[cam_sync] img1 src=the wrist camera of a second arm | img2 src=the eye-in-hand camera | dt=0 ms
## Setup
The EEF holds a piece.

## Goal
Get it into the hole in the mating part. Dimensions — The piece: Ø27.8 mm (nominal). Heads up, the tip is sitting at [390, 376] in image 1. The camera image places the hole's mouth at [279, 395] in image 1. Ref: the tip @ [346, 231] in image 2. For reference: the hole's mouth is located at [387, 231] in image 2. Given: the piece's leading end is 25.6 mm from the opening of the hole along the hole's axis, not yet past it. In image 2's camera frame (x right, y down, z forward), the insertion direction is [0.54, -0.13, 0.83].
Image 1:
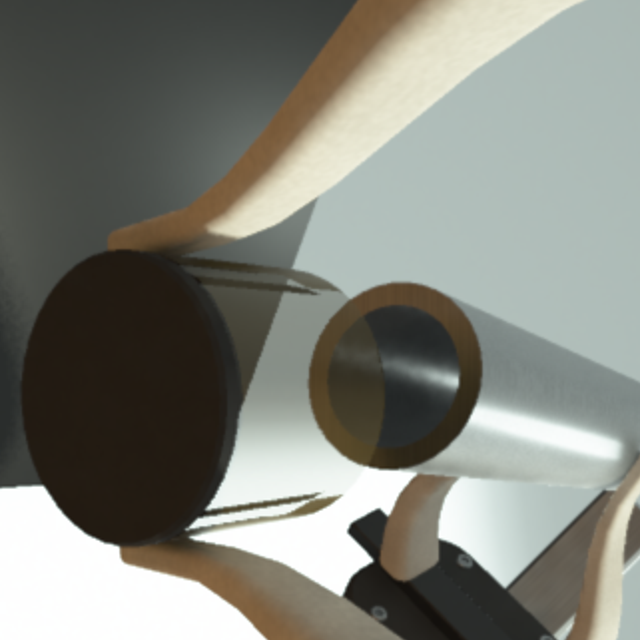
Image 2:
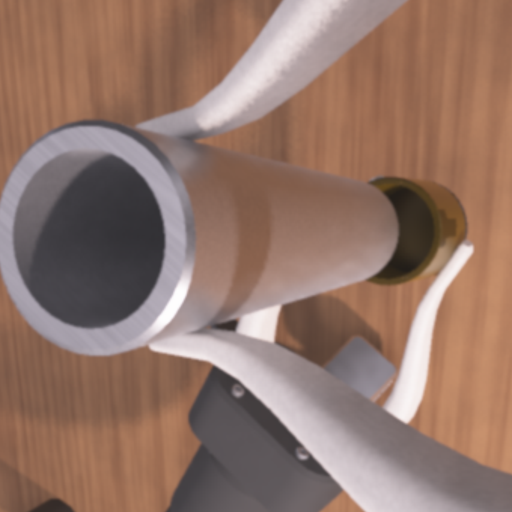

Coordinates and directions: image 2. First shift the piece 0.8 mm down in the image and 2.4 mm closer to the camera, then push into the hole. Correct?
Not yet. Tilt the piece's back end 8.8° farther from the camera, pivoting on its tip. Then make that move, and slide it straight in.
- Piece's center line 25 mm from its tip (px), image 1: [456, 393]
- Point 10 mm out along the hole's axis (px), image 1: [324, 394]
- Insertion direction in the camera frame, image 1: [-0.68, 0.09, -0.73]
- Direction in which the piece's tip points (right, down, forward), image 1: [-0.60, -0.02, -0.80]
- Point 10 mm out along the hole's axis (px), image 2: [375, 232]
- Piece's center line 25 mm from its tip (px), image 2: [321, 232]
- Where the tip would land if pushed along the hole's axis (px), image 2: [379, 229]
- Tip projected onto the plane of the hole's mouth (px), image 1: [284, 377]

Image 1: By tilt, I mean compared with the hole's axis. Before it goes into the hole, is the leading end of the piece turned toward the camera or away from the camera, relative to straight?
toward

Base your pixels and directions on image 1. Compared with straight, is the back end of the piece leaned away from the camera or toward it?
Away from the camera

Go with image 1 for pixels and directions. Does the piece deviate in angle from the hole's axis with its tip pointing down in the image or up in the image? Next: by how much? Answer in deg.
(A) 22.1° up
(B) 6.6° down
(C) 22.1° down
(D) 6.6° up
D

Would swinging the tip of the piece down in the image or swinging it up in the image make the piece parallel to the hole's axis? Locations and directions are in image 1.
Down
